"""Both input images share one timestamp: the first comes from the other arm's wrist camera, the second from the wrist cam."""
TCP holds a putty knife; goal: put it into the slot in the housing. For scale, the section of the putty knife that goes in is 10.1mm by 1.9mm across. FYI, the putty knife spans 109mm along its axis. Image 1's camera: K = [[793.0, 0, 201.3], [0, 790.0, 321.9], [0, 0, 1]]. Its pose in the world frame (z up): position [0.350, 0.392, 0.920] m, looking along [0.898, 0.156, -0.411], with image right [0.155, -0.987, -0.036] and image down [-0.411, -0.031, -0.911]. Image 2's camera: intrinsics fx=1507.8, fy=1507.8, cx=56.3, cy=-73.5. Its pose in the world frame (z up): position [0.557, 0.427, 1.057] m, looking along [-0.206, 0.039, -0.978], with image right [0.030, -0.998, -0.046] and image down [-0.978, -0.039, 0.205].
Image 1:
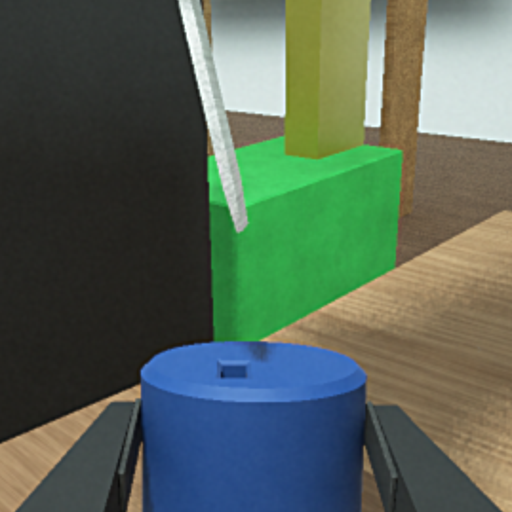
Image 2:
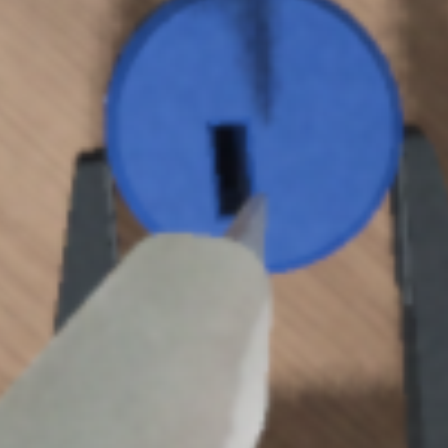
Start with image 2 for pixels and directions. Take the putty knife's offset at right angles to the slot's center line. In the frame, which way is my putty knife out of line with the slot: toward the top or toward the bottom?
bottom

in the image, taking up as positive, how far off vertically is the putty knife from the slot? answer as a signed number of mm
-4.1 mm

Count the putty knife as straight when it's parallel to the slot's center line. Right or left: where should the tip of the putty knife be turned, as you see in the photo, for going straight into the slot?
left

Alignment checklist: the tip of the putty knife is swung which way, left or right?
right

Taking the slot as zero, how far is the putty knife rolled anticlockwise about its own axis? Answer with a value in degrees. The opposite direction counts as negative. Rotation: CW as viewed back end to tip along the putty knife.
-8.2

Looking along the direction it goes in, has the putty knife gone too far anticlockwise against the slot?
No

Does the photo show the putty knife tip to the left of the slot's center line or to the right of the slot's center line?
Right

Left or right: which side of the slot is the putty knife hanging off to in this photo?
right

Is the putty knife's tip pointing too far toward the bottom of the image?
No

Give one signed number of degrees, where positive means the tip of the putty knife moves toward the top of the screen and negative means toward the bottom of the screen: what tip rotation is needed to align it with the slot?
-4.6
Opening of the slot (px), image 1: (234, 368)
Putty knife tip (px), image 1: (242, 227)
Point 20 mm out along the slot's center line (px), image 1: (235, 261)
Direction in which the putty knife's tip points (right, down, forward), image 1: [0.24, 0.95, 0.22]
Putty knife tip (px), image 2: (261, 227)
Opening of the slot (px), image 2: (232, 169)
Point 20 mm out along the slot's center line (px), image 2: (244, 188)
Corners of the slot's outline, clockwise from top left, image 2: (212, 125), (245, 122), (253, 213), (220, 216)
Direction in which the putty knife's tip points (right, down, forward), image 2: [0.27, -0.04, 0.96]
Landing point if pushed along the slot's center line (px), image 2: (243, 198)
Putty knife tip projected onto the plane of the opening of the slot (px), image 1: (240, 374)

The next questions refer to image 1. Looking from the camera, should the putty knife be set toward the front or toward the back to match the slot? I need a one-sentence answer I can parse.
It should be set toward the back.

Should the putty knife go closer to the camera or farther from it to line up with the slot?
Farther

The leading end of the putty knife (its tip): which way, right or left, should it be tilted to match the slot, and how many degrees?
Left, 13.8°

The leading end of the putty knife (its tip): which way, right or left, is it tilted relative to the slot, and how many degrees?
Right, 13.8°
